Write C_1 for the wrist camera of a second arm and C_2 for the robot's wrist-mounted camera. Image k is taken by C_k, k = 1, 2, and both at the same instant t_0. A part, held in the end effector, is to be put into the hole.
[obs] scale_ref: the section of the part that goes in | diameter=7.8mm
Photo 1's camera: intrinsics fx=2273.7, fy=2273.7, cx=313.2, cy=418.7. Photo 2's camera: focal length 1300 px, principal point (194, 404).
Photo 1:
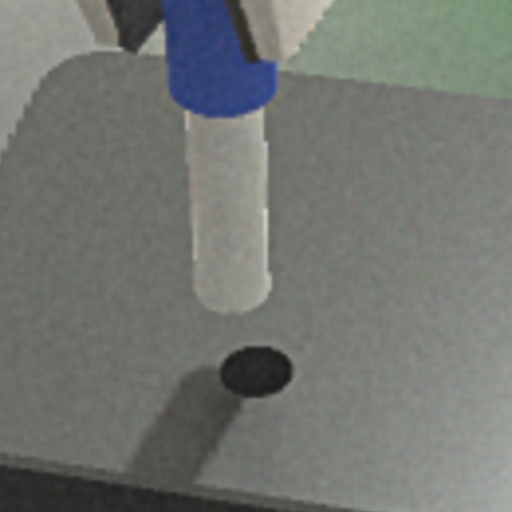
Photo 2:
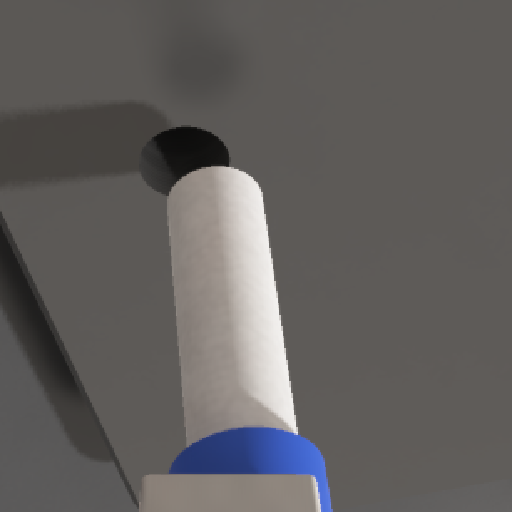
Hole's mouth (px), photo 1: (256, 371)
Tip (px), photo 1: (232, 296)
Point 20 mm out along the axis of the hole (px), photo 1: (247, 232)
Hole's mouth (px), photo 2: (184, 163)
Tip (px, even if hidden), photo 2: (213, 193)
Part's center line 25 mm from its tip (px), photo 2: (241, 436)
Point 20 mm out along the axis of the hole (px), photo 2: (198, 330)
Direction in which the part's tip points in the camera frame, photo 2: [-0.07, -0.78, 0.62]
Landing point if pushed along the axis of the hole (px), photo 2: (207, 130)
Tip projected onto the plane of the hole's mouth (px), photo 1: (236, 350)
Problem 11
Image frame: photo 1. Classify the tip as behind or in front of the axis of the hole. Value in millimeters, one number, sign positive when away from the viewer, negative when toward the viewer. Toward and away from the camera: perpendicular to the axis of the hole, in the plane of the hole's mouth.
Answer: 3.5
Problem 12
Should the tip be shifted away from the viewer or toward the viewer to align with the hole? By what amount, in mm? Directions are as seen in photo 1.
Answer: Toward, 3.5 mm
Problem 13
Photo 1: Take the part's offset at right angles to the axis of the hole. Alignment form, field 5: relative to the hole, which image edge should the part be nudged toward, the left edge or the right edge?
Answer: Right edge
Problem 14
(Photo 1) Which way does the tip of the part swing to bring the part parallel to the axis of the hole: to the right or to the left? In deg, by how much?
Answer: Right, 1.2 degrees
